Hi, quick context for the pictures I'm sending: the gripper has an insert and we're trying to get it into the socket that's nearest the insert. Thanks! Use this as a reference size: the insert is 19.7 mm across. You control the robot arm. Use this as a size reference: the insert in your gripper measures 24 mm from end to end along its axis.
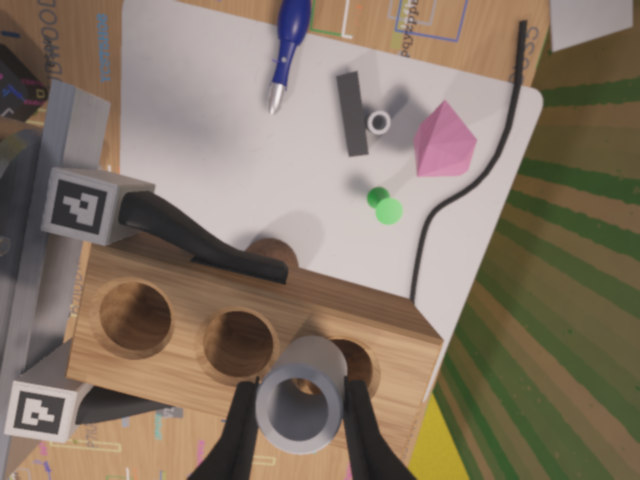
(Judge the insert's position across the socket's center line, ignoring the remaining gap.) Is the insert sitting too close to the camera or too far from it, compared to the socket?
Too close

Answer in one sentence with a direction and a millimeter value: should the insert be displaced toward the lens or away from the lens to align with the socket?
It should be displaced 3.1 mm away from the lens.

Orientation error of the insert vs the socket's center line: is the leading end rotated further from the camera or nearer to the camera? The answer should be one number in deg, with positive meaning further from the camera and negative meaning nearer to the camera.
10

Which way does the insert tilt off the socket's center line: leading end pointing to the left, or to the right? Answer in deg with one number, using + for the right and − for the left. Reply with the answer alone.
7

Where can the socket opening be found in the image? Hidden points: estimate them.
[338, 375]

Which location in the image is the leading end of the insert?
[312, 370]

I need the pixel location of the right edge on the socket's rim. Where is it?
[374, 373]

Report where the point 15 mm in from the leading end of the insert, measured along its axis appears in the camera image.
[304, 392]

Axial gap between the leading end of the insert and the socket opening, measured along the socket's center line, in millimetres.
2.1 mm

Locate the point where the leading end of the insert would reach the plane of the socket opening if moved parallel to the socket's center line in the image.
[312, 366]

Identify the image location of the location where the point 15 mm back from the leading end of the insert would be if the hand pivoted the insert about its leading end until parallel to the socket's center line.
[311, 402]
